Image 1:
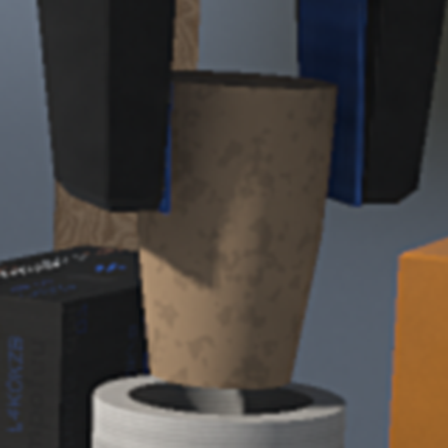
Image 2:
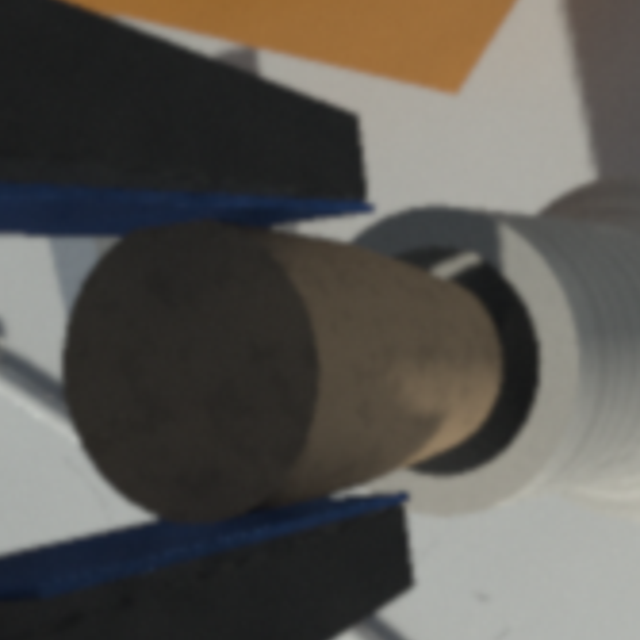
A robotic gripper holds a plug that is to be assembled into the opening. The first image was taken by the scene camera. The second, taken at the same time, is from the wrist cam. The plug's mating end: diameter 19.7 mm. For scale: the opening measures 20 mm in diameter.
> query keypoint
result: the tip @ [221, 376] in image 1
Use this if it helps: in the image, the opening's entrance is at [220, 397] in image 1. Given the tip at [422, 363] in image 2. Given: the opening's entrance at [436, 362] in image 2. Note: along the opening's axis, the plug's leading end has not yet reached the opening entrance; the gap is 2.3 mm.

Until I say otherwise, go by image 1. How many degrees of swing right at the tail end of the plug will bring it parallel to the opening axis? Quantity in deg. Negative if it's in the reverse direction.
-1
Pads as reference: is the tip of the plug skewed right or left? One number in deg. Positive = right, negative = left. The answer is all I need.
-2
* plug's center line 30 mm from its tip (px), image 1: [237, 94]
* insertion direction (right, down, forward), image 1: [-0.04, 0.98, 0.21]
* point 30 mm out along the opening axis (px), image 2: [224, 376]
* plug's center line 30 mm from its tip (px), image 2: [201, 370]
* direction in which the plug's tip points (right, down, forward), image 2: [0.33, -0.06, 0.94]
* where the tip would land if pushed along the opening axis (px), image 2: [435, 362]
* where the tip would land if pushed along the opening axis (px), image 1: [220, 397]
